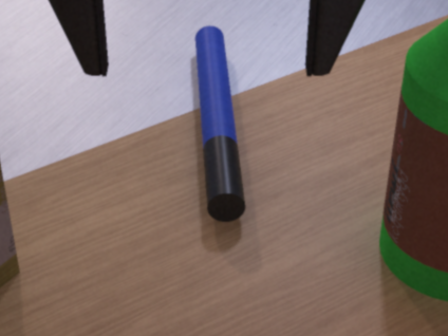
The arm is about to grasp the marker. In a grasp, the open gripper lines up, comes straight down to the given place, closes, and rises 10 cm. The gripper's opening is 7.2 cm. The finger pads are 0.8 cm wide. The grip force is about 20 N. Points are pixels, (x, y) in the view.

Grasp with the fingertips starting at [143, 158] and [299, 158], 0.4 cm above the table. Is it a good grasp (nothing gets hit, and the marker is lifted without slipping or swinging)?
Yes
